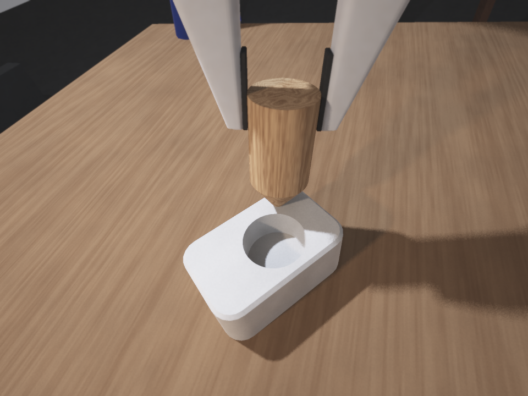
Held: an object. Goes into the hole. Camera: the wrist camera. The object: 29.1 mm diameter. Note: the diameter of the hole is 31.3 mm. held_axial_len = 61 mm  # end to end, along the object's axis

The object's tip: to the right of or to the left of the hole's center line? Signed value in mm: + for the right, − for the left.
4.2

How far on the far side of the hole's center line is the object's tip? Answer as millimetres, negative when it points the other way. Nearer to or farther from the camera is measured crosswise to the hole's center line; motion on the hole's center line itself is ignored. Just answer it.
22.4

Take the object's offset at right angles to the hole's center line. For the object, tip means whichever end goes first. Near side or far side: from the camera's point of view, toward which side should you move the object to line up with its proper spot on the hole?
Near side

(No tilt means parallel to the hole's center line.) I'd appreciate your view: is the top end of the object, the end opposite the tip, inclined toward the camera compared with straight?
No

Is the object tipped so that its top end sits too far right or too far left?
right

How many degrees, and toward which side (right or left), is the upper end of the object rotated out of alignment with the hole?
7° to the right

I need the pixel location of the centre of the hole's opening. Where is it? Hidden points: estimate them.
(274, 239)

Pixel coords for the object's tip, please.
(277, 202)

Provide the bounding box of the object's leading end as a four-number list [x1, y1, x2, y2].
[271, 198, 283, 206]

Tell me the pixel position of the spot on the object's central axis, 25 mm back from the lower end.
(279, 165)

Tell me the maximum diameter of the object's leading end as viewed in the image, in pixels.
12 px

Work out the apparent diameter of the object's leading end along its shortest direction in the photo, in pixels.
9 px

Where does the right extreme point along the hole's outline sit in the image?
(305, 235)

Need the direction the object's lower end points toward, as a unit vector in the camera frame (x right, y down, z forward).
[0.00, 0.72, 0.69]

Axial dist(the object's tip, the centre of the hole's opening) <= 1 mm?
yes

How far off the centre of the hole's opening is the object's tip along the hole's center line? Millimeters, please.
0.6 mm

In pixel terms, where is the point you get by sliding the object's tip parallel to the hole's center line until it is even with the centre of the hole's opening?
(277, 203)

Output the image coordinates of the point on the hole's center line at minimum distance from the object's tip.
(273, 238)
